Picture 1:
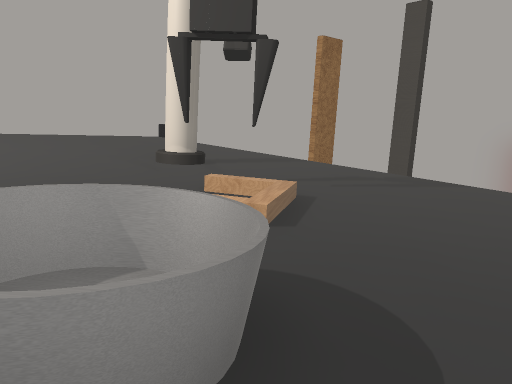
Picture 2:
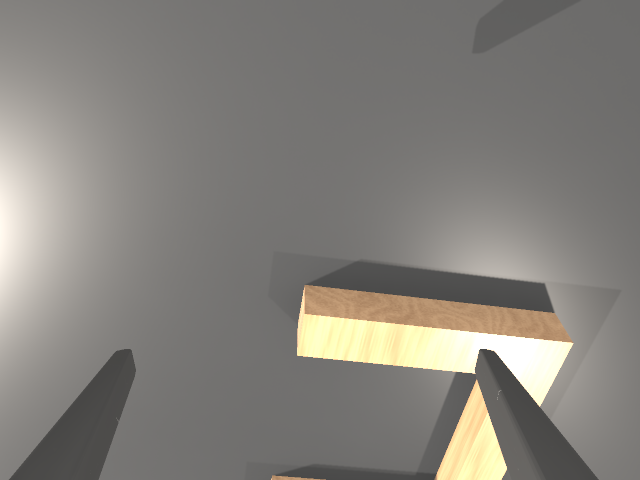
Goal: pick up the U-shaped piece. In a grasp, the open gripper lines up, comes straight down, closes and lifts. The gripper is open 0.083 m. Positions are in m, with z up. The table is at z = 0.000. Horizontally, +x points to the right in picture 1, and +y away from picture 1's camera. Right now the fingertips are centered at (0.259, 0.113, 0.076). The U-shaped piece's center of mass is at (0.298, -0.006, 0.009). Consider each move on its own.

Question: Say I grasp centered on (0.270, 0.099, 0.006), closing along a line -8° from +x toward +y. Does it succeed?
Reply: No

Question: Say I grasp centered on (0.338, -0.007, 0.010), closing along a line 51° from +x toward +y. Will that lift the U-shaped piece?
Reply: No.

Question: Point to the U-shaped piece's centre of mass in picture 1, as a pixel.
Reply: (246, 196)

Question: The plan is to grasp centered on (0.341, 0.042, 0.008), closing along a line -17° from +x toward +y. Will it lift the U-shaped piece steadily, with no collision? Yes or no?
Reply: No

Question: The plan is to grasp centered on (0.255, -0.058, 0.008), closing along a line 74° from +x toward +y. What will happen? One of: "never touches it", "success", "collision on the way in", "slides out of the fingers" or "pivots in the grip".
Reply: success

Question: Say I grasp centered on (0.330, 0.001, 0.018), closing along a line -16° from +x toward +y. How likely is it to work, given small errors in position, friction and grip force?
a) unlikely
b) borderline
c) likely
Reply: b

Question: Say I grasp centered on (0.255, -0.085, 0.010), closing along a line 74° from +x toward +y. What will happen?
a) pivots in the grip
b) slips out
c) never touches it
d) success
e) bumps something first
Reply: d

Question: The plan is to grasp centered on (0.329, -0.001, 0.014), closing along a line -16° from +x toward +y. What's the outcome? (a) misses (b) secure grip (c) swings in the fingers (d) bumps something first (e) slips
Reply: b
